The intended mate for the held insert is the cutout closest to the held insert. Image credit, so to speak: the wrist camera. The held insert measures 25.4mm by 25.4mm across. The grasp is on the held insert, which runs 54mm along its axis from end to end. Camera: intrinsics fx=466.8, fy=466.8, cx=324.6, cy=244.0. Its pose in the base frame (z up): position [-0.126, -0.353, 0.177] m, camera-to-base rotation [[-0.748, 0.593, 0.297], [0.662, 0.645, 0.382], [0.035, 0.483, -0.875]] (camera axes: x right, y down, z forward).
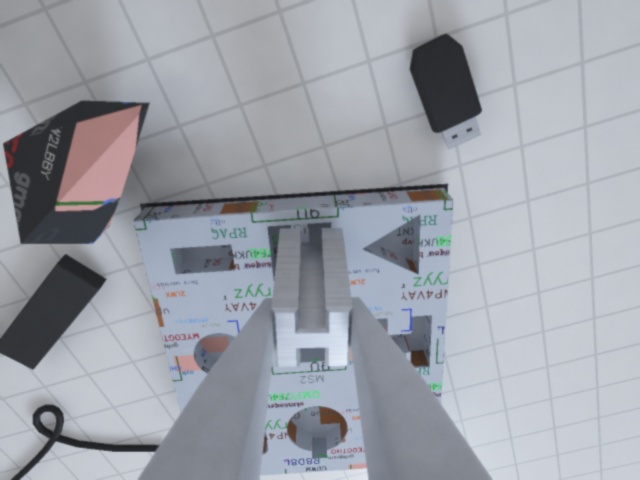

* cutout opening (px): (301, 253)
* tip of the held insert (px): (311, 253)
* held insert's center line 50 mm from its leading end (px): (312, 333)
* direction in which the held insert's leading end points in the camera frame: [-0.03, -0.52, 0.86]
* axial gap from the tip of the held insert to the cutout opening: 0.26 cm
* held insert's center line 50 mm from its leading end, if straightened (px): (312, 319)
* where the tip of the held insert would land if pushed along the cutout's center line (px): (311, 250)
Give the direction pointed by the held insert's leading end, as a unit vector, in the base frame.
[-0.03, -0.03, -1.00]
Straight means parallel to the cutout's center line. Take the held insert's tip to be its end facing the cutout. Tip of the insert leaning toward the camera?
Yes
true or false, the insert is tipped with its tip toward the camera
true
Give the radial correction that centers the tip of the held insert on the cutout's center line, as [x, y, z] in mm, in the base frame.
[3.9, -1.8, 0.1]
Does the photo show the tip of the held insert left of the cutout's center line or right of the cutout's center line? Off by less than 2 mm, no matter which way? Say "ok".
right
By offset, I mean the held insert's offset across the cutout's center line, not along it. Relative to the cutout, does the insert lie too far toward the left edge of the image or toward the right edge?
It lies too far toward the right edge.
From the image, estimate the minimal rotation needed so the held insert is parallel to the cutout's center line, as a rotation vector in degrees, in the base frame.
[5, -4, 0]
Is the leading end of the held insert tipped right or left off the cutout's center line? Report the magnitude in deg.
0°
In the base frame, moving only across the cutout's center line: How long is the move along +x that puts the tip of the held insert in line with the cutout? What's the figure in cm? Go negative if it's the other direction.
0.39
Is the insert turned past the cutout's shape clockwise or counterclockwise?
clockwise
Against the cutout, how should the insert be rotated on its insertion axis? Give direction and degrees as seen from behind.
Anticlockwise 3°
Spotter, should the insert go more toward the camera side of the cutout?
No
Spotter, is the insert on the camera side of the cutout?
Yes
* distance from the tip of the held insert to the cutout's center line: 0.43 cm
